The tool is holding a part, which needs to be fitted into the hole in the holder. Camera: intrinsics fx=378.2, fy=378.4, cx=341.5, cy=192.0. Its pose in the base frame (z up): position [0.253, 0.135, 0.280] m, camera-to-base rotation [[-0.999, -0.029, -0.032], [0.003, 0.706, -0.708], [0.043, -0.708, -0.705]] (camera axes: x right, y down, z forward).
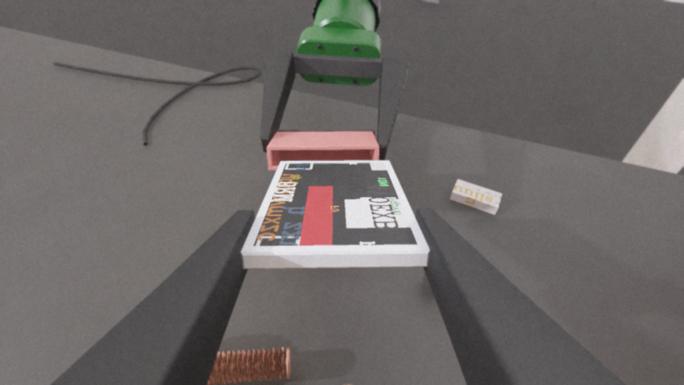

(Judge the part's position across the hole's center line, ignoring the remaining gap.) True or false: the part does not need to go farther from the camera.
False
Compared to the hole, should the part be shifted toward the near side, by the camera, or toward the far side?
Toward the far side, 4 mm.
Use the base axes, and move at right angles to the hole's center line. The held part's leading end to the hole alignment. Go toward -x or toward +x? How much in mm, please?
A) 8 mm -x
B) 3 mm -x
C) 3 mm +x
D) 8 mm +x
D
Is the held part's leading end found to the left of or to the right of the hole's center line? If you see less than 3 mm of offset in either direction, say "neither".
Right
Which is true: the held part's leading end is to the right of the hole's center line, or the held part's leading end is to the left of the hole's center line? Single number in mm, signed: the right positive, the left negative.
8
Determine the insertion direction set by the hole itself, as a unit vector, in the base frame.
[0.00, -0.92, -0.39]
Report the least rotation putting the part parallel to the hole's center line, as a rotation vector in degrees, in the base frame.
[0, 0, 0]
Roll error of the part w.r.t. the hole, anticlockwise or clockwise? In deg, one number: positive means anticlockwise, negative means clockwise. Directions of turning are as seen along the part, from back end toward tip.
0
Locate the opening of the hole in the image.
(323, 158)
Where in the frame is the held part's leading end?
(335, 165)
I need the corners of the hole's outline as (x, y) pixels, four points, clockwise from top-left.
(271, 150), (374, 150), (374, 165), (272, 166)
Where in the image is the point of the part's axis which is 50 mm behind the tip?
(335, 194)
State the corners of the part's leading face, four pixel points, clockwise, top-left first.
(282, 162), (387, 161), (387, 169), (282, 170)
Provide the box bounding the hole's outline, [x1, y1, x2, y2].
[271, 150, 374, 166]
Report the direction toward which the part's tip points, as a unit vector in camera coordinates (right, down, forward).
[-0.02, -0.37, 0.93]
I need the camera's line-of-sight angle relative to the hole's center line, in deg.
17 degrees
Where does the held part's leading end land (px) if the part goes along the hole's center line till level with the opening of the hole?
(335, 153)
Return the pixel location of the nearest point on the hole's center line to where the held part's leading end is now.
(322, 171)
